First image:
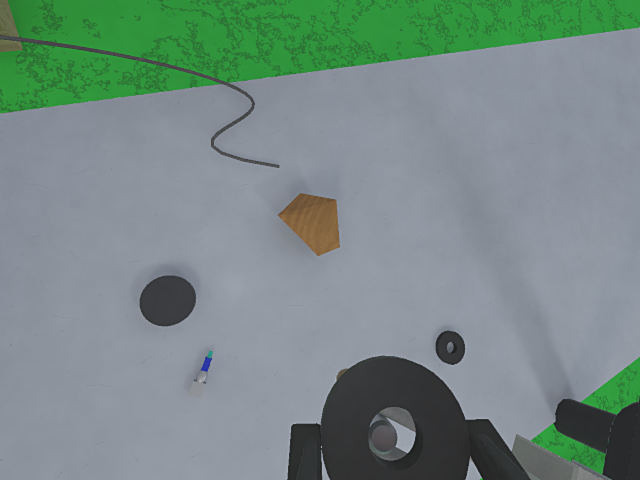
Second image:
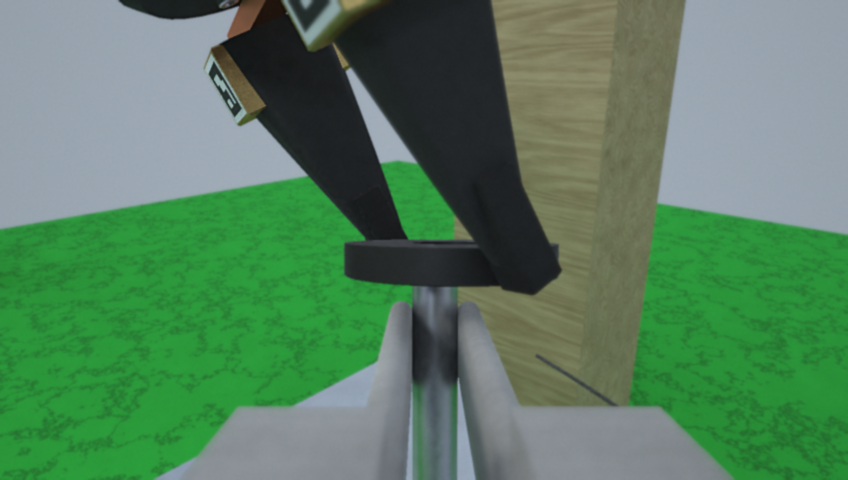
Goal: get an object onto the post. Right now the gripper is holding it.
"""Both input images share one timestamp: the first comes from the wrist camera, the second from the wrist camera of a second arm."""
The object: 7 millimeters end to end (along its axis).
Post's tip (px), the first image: (383, 438)
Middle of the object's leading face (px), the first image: (389, 430)
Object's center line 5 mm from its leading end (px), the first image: (393, 435)
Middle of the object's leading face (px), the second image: (450, 274)
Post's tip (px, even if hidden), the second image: (435, 277)
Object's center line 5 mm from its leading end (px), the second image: (450, 252)
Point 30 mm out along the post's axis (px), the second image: (435, 145)
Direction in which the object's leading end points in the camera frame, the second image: [-0.01, 1.00, 0.03]
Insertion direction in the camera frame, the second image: [0.00, 1.00, 0.03]
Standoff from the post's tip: 0.7 mm
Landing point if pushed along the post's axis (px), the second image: (450, 277)
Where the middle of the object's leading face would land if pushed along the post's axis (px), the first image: (389, 429)

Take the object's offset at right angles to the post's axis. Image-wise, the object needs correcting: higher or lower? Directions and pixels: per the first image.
Lower

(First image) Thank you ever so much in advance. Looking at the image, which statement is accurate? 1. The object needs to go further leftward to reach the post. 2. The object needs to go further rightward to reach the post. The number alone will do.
1

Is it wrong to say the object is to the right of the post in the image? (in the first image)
No

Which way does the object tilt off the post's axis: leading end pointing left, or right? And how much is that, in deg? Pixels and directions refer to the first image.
Left, 0.3°

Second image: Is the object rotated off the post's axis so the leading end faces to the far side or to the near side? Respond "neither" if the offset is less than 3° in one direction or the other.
neither
